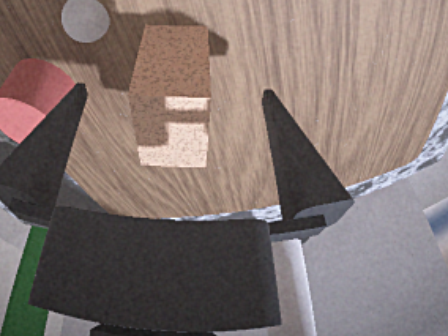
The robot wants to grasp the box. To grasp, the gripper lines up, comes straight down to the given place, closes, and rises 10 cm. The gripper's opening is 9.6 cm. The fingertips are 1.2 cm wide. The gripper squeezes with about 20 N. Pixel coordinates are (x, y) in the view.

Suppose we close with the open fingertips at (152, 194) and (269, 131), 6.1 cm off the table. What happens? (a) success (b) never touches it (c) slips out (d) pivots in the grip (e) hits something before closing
b
